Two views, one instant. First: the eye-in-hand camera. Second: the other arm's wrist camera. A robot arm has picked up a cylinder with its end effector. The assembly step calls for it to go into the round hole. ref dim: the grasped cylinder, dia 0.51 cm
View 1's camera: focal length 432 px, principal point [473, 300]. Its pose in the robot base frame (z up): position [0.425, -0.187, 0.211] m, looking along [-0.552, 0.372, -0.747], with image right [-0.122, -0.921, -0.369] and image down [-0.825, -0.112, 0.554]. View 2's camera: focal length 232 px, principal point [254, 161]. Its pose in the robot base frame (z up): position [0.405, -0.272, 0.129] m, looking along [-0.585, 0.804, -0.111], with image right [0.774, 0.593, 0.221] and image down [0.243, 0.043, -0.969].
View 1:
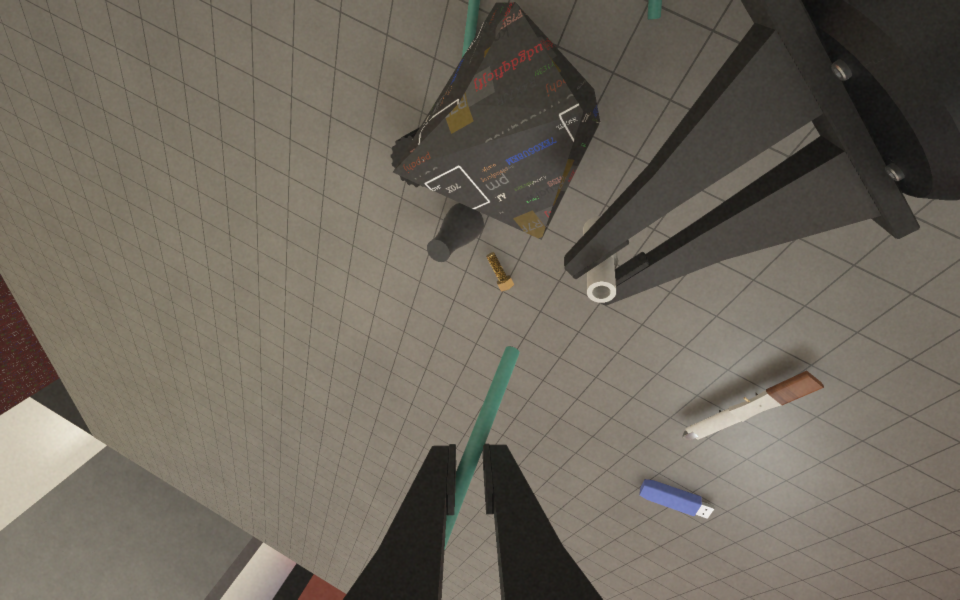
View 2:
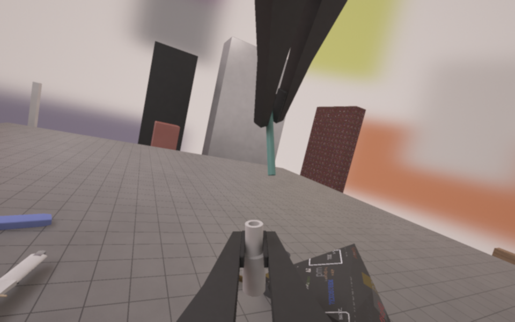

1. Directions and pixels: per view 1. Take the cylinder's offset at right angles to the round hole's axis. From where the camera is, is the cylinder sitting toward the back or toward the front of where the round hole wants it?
back
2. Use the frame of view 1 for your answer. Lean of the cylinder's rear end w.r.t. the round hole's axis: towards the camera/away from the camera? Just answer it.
away
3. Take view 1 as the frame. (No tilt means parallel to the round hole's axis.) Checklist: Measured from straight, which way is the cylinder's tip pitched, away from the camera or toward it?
The tip is pitched 15° toward the camera.
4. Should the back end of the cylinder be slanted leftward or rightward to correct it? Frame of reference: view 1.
It should be slanted rightward.
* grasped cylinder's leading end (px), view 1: [512, 349]
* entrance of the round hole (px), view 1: [601, 292]
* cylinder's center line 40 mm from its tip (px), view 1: [467, 465]
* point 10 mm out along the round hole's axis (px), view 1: [602, 312]
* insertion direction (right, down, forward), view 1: [0.19, -0.68, 0.71]
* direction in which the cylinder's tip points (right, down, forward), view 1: [0.38, -0.81, 0.46]
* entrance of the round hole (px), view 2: [254, 223]
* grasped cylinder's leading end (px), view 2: [271, 175]
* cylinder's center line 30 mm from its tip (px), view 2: [269, 130]
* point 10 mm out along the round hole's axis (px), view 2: [254, 205]
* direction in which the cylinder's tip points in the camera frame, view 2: [0.03, 0.98, -0.18]
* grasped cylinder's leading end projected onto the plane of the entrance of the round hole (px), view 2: [271, 205]
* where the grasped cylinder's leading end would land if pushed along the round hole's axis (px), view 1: [519, 308]
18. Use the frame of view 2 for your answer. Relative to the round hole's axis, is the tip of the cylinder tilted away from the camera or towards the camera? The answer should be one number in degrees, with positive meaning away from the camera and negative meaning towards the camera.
-20
